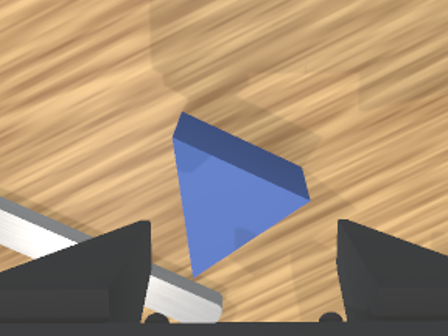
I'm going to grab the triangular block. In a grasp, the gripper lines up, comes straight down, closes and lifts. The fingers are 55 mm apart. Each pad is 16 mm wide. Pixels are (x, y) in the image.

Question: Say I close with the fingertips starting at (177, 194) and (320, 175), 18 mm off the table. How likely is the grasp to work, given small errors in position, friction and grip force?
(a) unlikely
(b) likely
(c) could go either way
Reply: b
